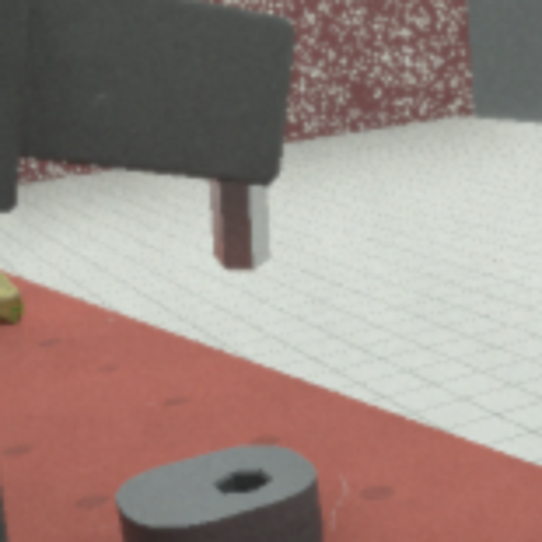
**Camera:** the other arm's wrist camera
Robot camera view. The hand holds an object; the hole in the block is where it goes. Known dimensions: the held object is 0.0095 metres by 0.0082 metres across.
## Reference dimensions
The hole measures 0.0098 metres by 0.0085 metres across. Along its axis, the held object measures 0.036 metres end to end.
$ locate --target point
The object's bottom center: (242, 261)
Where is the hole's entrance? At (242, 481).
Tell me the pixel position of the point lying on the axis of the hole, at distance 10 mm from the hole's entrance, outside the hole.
(234, 429)

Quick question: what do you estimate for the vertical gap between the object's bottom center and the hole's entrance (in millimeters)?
39

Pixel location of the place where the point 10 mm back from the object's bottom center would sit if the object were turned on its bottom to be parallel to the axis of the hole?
(234, 201)

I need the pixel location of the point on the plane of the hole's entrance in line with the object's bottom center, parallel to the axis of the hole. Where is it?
(271, 472)

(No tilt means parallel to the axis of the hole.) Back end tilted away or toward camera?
toward

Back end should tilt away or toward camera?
away

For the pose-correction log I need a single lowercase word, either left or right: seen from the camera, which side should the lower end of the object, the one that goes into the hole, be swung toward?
right

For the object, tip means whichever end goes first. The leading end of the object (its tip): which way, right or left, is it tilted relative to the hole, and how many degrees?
Left, 4°

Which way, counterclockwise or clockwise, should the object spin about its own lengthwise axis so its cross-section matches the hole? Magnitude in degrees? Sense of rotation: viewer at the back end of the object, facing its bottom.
Can't tell exactly from this view: probably between 6° clockwise and 24° counterclockwise. I'd look again from closer, or from another side.

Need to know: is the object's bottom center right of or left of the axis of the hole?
right

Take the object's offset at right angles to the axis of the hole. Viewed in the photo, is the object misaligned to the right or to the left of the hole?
Right

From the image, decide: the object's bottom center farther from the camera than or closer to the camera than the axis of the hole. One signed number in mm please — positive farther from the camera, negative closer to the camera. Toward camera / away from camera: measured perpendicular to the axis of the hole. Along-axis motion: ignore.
2
